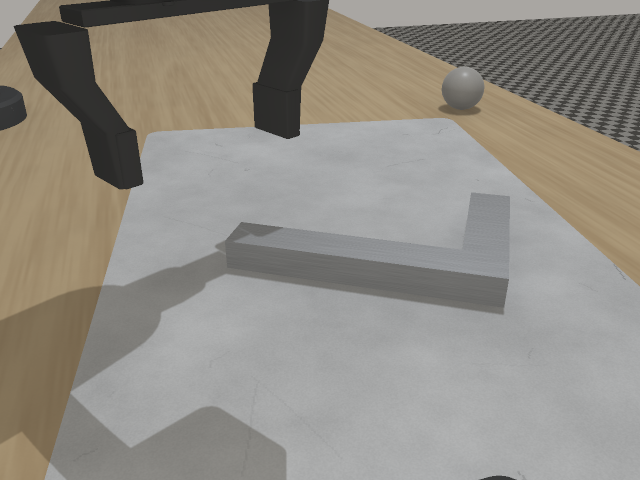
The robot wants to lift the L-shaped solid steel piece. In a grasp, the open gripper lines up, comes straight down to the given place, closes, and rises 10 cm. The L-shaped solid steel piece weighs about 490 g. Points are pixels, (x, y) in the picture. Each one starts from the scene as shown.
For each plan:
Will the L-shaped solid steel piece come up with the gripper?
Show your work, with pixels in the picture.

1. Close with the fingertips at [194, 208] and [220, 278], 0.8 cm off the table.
Way in: clear.
The fingers overlap it by 0.7 cm from their tips.
They only catch its edge, so the first finger pushes it aside.
Answer: No

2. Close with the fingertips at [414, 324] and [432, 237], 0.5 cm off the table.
Way in: clear.
The fingers overlap it by 1.0 cm from their tips.
Width at the pads: 2.1 cm
Once gripped, the pads press on it head-on.
Weight: about 490 g
Center of mass: [407, 251], 1.9 cm horizontally from the middle of where it's gripped
The pads can hold that.
Answer: Yes

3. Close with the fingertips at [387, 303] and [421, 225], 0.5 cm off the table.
Way in: clear.
The fingers overlap it by 1.0 cm from their tips.
Width at the pads: 2.0 cm
Once gripped, the pads press on it head-on.
Weight: about 490 g
Center of mass: [407, 251], 1.5 cm horizontally from the middle of where it's gripped
The pads can hold that.
Answer: Yes

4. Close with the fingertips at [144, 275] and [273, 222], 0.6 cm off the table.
Way in: clear.
The fingers overlap it by 0.9 cm from their tips.
They meet a corner or a slope.
That's too steep for friction to hold.
Answer: No

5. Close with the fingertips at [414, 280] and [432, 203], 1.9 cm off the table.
Way in: clear.
Between the pads: nothing. They close 0.4 cm short of it.
Answer: No
